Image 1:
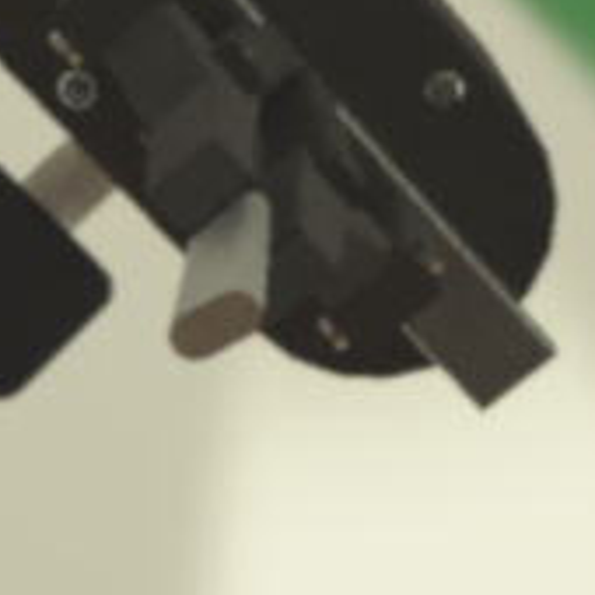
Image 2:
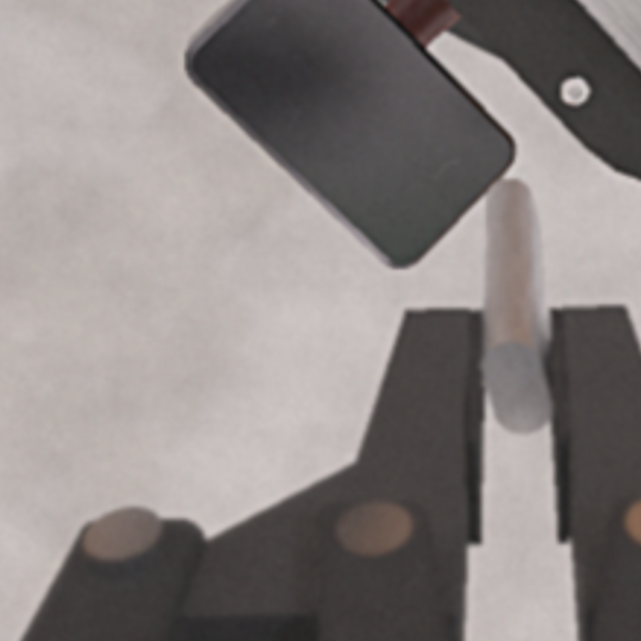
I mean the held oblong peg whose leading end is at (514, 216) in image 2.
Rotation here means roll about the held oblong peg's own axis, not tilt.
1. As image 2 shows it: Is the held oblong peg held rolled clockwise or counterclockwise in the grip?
Counterclockwise

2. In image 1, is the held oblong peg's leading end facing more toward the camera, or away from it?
Toward

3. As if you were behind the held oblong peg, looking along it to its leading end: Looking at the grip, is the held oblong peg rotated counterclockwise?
Yes

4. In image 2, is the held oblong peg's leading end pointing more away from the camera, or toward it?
Away

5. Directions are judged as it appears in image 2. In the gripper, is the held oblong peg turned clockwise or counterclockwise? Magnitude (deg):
Counterclockwise, 12.2°
